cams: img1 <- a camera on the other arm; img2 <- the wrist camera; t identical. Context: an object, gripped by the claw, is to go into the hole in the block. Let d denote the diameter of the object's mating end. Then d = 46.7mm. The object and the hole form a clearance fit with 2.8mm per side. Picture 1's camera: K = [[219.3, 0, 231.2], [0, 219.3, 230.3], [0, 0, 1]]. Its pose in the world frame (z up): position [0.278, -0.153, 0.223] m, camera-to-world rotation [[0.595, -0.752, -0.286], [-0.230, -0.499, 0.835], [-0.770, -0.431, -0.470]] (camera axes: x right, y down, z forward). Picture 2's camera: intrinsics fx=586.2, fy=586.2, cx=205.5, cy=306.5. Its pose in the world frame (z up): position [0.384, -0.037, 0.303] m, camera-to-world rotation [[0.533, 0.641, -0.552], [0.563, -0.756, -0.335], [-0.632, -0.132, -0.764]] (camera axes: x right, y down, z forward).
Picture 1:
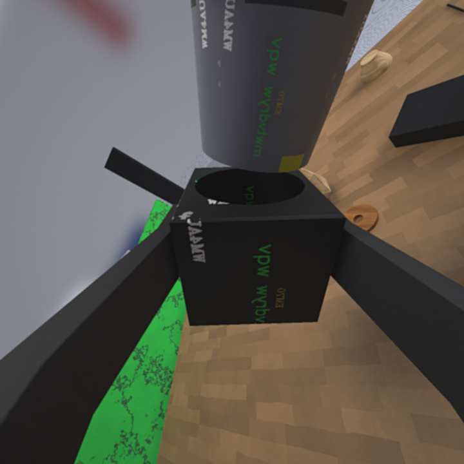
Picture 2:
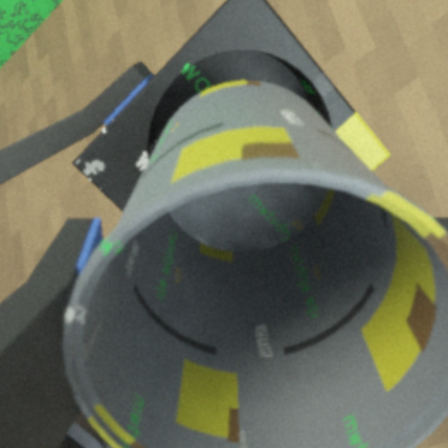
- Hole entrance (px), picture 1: (248, 182)
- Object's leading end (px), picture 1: (255, 150)
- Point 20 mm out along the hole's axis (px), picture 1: (249, 138)
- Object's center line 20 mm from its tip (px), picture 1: (263, 97)
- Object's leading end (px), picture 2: (244, 174)
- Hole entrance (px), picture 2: (240, 150)
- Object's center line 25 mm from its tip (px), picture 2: (249, 216)
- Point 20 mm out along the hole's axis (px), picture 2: (246, 164)
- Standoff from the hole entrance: 15 mm
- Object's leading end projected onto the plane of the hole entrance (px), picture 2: (240, 163)
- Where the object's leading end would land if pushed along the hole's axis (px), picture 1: (254, 183)

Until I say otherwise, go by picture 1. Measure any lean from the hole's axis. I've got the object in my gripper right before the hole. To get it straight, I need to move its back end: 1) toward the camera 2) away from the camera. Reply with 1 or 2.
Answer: 2

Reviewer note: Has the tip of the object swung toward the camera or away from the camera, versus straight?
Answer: The tip has swung 6.8° away from the camera.

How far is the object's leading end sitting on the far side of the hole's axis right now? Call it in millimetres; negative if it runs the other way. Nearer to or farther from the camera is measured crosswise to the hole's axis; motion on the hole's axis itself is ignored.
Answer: -2

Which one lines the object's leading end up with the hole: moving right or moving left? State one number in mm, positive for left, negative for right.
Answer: +3

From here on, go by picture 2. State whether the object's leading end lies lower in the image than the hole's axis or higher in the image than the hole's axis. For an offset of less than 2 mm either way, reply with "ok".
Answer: Lower

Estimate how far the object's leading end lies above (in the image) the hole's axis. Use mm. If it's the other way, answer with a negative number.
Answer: -3

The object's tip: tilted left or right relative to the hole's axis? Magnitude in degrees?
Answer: 1.0° right
